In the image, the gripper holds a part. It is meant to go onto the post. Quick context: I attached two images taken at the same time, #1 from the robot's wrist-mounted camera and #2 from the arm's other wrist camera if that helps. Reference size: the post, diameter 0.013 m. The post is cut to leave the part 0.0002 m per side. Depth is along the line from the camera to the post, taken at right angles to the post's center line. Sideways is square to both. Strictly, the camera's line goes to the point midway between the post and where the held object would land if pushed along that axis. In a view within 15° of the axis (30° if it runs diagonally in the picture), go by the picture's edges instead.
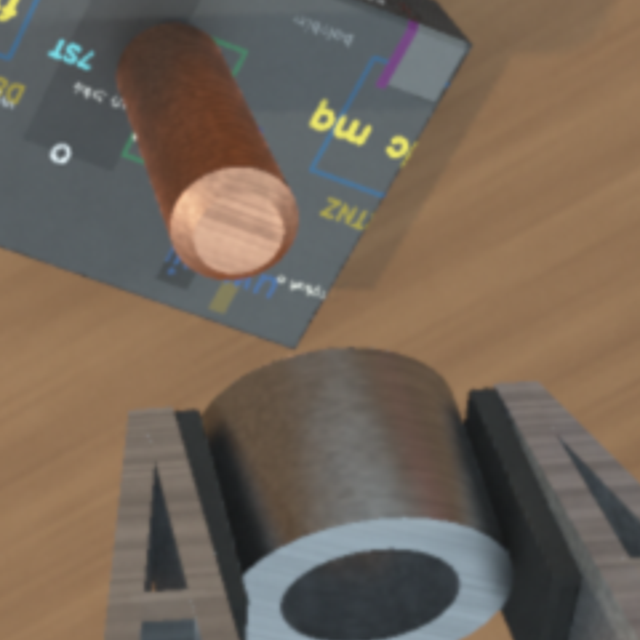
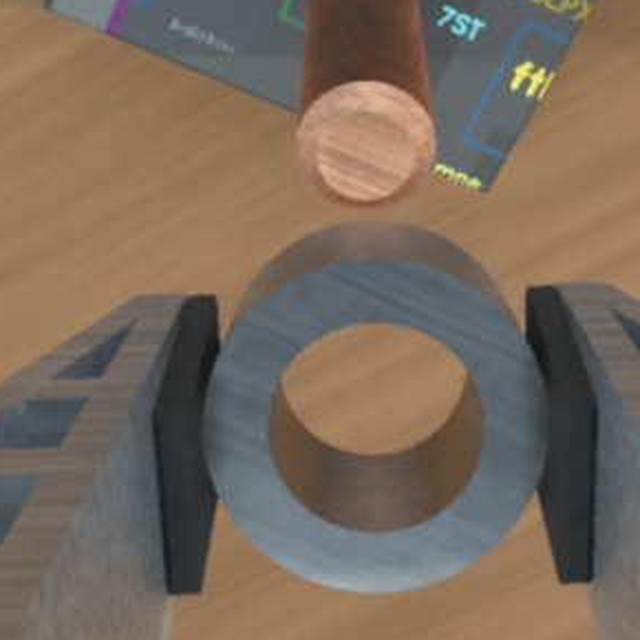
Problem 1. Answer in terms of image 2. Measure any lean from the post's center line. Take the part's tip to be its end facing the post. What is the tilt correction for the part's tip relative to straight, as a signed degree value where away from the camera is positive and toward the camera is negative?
-19°
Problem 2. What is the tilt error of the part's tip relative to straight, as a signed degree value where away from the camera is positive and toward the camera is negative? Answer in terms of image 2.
+19°
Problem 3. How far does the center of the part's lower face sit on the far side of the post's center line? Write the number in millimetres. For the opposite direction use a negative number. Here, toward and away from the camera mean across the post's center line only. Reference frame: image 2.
1
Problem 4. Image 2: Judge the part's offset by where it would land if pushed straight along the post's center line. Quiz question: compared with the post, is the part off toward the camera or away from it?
Away from it
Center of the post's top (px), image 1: (238, 234)
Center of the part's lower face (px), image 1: (323, 426)
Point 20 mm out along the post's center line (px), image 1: (285, 346)
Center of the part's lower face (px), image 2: (373, 365)
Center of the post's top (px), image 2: (366, 155)
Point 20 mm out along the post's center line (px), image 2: (369, 262)
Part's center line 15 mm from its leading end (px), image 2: (376, 427)
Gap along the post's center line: 33 mm
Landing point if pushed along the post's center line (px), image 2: (367, 166)
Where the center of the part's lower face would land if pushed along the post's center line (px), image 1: (237, 225)
